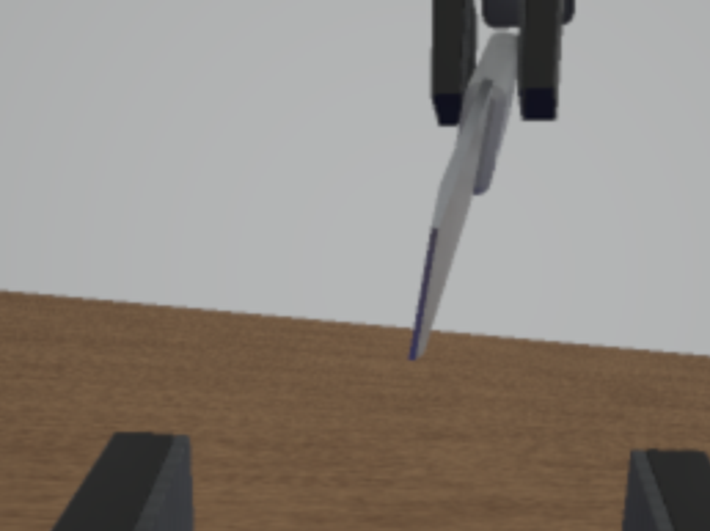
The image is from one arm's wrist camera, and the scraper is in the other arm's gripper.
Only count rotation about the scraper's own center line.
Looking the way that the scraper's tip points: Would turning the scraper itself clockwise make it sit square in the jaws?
Yes
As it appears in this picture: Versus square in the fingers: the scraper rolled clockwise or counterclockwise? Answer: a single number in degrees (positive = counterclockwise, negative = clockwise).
-15
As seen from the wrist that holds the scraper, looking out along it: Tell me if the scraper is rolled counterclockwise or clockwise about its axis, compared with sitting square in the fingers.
Counterclockwise
